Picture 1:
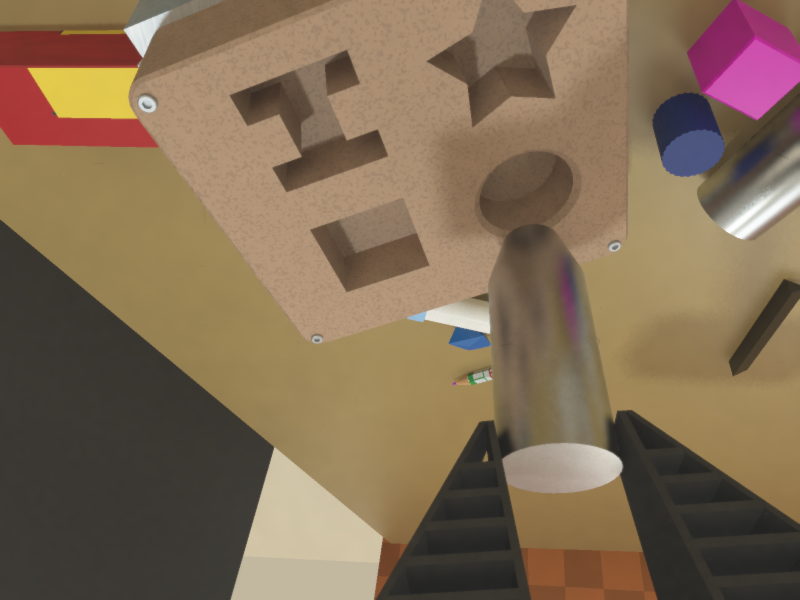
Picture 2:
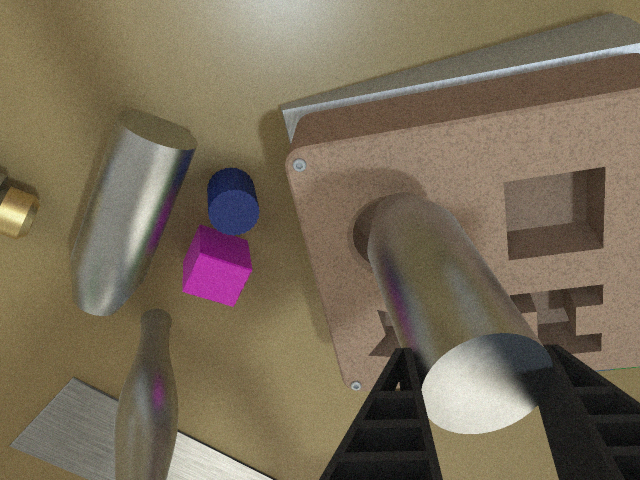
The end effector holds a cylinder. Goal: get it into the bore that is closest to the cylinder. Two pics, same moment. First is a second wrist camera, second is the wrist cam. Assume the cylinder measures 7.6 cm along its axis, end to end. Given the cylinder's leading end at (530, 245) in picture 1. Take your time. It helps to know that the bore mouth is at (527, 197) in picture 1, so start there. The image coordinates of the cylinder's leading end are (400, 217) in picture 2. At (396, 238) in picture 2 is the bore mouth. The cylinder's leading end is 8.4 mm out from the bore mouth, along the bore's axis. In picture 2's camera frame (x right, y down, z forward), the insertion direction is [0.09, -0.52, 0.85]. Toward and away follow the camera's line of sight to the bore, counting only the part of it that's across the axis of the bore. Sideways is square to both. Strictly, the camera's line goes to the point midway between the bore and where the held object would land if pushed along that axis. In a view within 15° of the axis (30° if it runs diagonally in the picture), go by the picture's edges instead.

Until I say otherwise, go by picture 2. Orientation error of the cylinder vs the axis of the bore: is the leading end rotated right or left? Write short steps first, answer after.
Leading end at (400, 217)
50 mm back along its center line: (448, 311)
If it were straight, that would be at (408, 317)
The difference has a component of 40.8 px right
At about 4.04 px/mm, that's 40.8 / 4.04 = 10.1 mm
Its back end leans asin(10.1 / 50) = 12° that way, so its leading end points left
Answer: left
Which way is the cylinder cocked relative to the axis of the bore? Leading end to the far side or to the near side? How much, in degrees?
1° to the far side
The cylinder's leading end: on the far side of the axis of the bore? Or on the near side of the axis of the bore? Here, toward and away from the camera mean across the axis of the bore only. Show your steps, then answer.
Picture 2: leading end at (400, 217), bore at (396, 238)
Picture 1: leading end at (530, 245), bore at (527, 197)
Let g be the gap along the axis, d the offset away from picture 2's camera, and s the offset to the right in picture 2
s ≈ 2.0 mm
In picture 2 it looks -6.5 mm out along the axis: 0.53 g + 0.85 d - 0.01 s = -6.5
In picture 1 it looks 14.4 mm out along the axis: 0.66 g - 0.72 d - 0.22 s = 14.4
Solving: g = 8.4 mm, d = -12.9 mm
Answer: near side
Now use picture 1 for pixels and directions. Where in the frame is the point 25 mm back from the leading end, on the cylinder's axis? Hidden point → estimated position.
(538, 304)
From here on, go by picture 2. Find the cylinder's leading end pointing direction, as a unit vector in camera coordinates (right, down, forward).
[-0.11, -0.49, 0.87]
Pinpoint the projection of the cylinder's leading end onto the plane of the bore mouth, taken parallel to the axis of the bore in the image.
(399, 205)
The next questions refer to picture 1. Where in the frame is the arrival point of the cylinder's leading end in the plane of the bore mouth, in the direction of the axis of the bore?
(523, 229)
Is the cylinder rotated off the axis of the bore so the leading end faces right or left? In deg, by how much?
11° right
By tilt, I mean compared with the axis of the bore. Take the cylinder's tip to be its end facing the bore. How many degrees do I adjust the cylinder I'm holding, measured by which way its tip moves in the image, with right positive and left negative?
-11°
